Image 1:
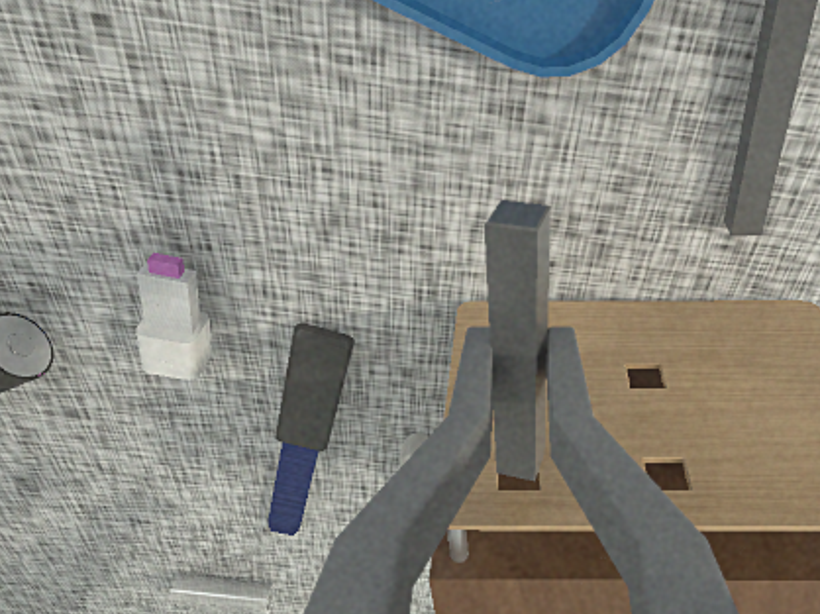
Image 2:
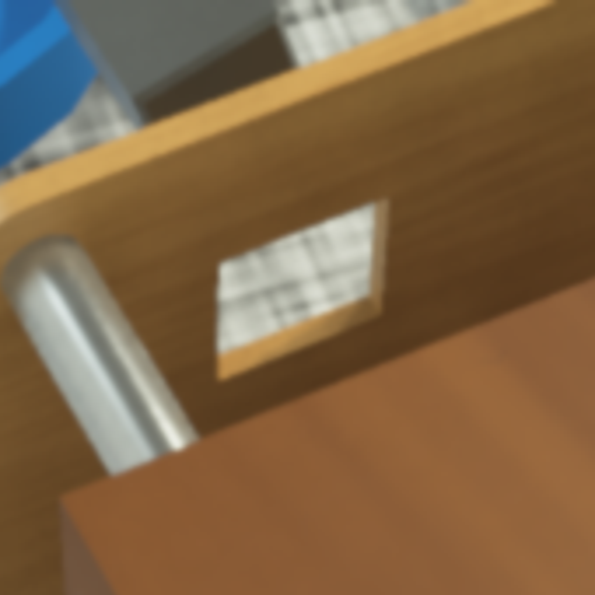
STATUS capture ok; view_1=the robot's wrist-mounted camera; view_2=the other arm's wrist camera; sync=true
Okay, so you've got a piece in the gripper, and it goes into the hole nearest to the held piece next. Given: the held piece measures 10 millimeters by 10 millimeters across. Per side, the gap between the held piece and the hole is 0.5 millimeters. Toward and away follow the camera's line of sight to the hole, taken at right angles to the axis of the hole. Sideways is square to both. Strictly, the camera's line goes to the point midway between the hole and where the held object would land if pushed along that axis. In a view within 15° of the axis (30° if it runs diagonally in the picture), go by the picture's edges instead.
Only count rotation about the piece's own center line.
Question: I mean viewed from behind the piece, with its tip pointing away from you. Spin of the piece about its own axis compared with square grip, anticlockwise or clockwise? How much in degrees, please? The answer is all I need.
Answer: clockwise, 16°
